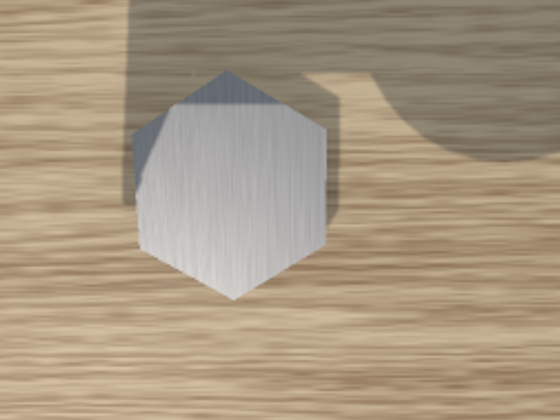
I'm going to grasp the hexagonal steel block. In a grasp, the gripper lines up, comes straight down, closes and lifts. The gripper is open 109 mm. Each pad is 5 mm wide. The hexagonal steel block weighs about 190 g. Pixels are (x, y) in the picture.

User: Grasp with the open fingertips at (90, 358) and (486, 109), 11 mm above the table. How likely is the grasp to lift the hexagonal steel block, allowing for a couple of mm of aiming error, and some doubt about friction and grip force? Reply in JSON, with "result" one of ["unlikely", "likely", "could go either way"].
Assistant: {"result": "could go either way"}
